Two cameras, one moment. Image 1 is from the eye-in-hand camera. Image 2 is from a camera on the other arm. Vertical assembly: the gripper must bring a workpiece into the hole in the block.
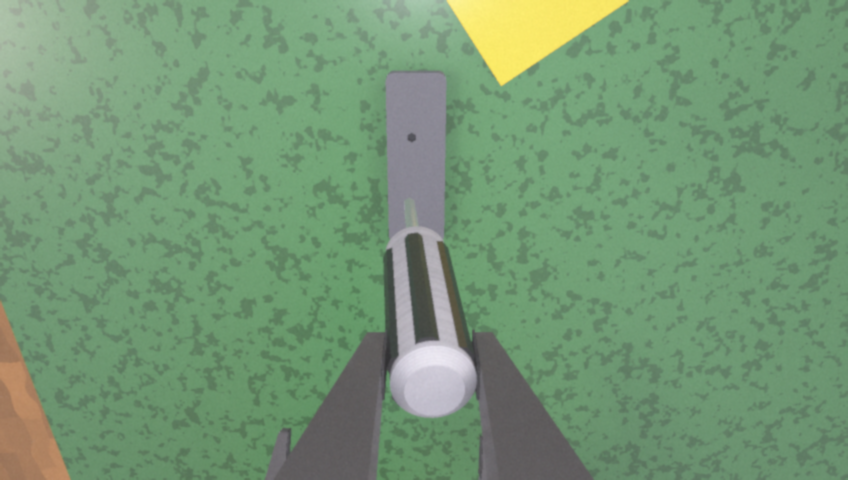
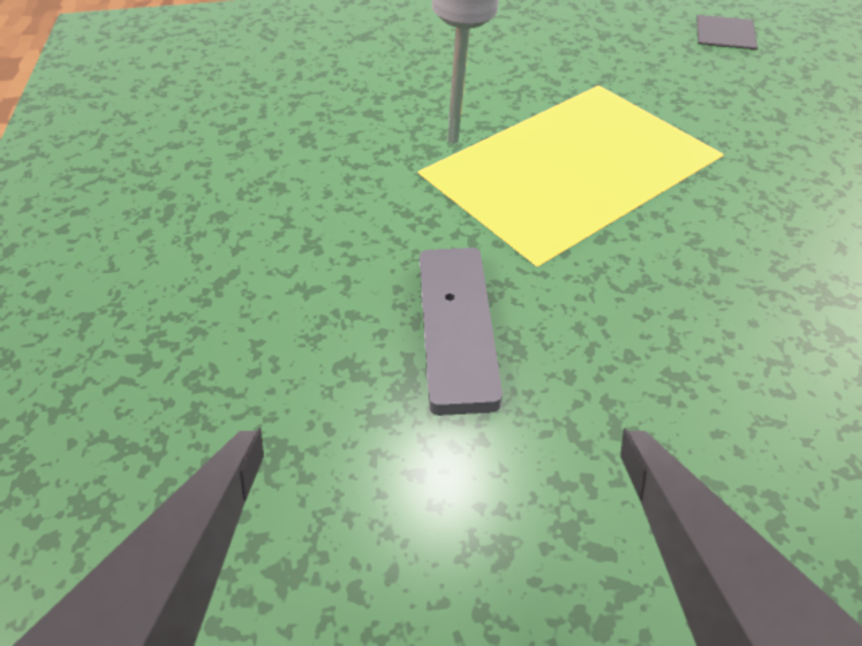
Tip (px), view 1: (409, 202)
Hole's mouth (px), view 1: (411, 137)
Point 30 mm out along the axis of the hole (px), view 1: (410, 155)
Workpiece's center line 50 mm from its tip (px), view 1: (417, 260)
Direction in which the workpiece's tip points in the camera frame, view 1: [-0.07, -0.40, 0.92]
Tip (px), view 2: (452, 140)
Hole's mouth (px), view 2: (449, 297)
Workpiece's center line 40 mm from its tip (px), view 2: (462, 26)
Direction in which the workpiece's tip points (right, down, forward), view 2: [-0.06, 0.65, 0.76]
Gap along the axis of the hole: 82.0 mm
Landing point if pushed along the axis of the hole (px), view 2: (450, 301)
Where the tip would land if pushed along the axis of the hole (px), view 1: (412, 143)
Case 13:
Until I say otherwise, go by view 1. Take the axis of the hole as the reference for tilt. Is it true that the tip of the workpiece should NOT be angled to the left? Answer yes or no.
yes
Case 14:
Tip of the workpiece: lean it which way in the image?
Right
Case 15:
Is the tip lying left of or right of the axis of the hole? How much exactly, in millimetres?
Right, 0.3 mm
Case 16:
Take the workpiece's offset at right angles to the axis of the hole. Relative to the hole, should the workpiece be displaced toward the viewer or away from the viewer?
Toward the viewer
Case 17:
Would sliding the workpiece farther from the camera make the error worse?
Yes
